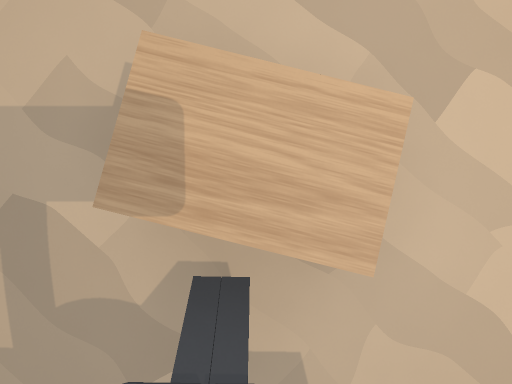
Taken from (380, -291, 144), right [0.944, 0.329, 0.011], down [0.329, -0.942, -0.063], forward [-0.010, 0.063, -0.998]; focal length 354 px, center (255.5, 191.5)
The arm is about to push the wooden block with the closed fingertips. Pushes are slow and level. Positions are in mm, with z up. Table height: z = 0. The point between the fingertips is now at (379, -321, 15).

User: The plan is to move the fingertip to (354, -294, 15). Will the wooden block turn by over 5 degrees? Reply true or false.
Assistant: true

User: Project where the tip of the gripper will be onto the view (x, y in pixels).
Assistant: (182, 199)

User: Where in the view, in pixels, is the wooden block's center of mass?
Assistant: (254, 161)

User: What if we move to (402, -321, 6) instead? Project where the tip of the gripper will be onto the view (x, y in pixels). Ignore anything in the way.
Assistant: (280, 308)
